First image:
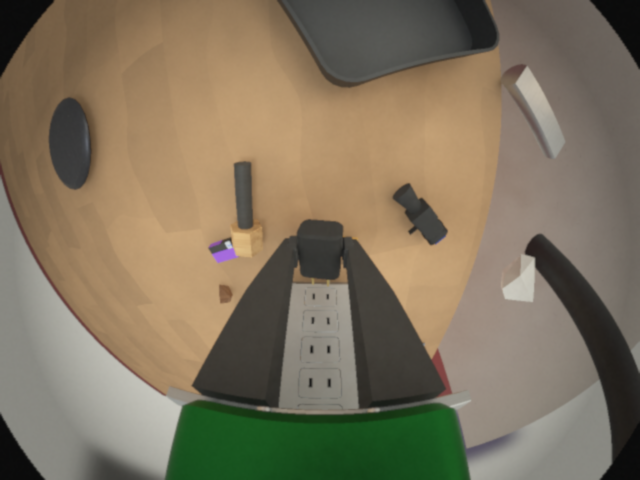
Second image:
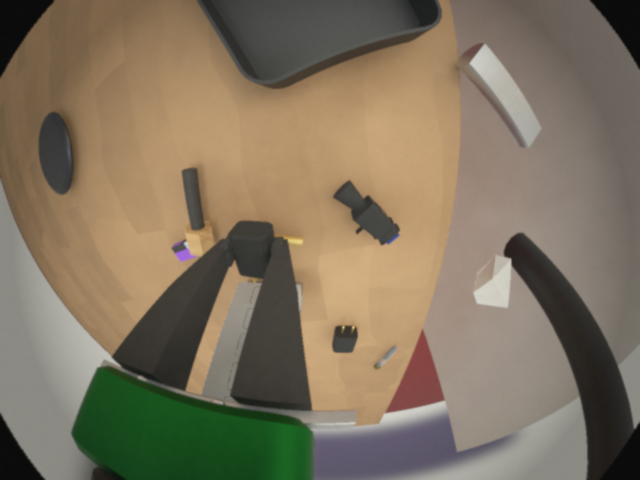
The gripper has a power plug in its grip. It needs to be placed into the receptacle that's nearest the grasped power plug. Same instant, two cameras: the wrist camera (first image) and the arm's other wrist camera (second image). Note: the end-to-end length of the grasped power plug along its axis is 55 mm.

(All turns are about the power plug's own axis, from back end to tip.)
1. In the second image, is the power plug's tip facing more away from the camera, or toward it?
away
